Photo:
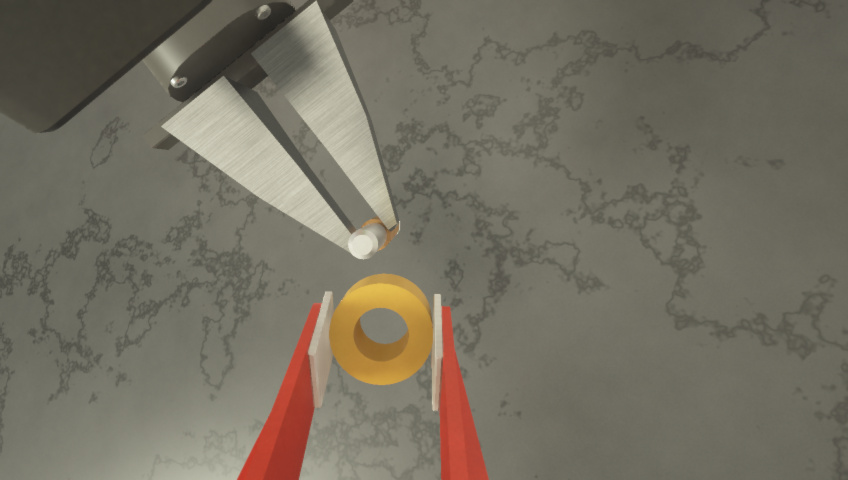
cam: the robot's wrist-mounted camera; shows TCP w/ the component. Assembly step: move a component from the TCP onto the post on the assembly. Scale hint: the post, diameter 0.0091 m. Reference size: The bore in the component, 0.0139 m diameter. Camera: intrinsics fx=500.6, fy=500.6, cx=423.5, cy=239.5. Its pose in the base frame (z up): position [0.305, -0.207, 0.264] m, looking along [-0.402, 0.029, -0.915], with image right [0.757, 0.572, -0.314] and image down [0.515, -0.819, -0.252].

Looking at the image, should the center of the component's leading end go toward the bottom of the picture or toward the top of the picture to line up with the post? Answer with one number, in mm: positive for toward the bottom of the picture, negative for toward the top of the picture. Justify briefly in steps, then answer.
Leading end at (385, 319), post at (362, 245)
Gap along the axis ≈ 12.2 mm
Pushed straight on, it lands at (389, 308)
Its miss has a component of 63.6 px toward the bottom of the picture
Scale that way ≈ 3.27 px/mm
Offset = 63.6 / 3.27 = 19.4 mm
Final answer: -19.4
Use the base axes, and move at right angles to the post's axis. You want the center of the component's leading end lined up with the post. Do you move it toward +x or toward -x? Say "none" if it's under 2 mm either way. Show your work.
Move to the right ≈ -8.0 mm, along [0.77, 0.57, -0.29]
Move toward the bottom of the picture ≈ -19.5 mm, along [0.47, -0.81, -0.35]
x: -8.0 × 0.77 + -19.5 × 0.47 = -15.3 mm
Final answer: -x
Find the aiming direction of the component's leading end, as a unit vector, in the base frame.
[-0.46, 0.11, -0.88]
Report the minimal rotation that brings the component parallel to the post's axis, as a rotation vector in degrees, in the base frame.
[1, -2, -1]
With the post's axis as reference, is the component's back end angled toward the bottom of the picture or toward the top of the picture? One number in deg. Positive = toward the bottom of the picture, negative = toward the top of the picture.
0
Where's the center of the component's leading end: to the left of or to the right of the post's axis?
right
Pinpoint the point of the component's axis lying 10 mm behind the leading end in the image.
(382, 330)
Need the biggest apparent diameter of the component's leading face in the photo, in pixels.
94
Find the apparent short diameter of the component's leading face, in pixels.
91
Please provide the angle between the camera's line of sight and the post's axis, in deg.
11
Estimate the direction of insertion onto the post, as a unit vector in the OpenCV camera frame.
[0.03, -0.11, 0.99]
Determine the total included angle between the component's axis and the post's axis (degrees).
2
